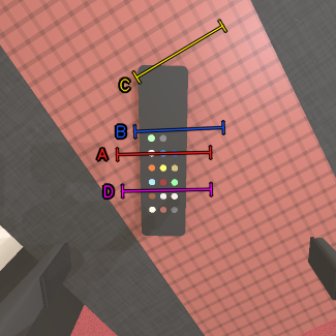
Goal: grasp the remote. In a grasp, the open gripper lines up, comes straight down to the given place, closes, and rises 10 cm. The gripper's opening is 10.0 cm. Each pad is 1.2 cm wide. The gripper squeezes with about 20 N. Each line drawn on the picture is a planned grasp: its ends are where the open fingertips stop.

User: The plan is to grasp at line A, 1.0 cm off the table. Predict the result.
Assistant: It's held firmly, and lifts cleanly.
